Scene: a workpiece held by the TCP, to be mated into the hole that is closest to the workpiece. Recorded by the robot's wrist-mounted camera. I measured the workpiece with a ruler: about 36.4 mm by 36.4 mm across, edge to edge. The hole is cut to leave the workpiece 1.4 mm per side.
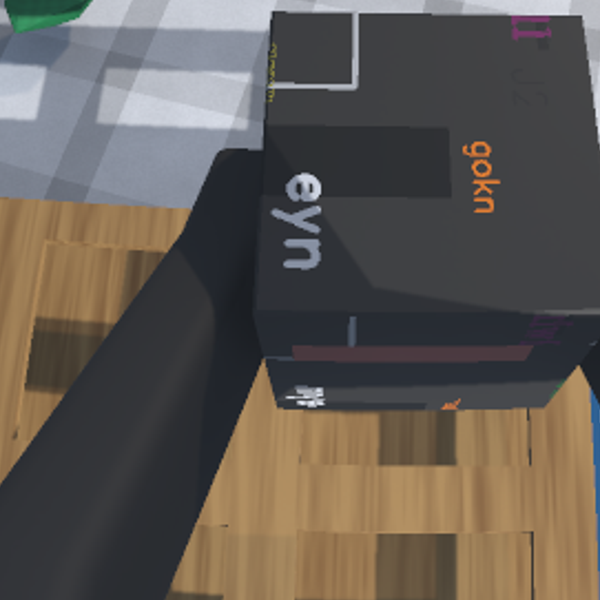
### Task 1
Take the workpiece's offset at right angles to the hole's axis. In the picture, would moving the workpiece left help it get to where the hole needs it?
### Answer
No
